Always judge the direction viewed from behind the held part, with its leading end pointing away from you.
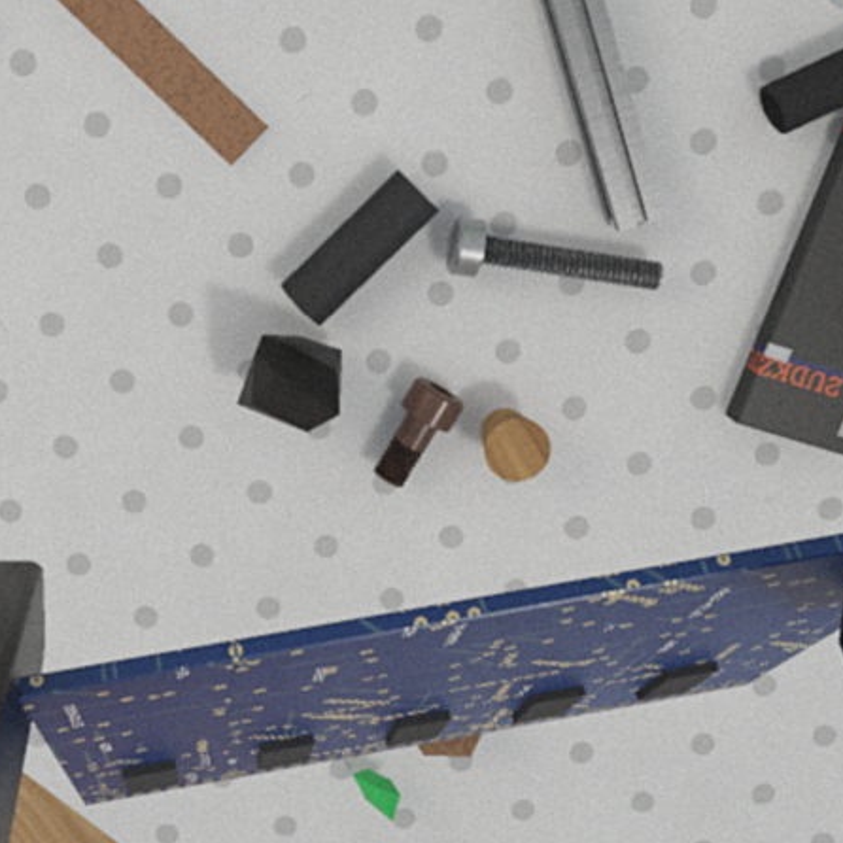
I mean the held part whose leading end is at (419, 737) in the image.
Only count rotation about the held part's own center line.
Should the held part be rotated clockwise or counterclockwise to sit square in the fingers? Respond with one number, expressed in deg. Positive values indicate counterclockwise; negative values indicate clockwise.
-10
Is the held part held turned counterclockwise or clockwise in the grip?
Counterclockwise
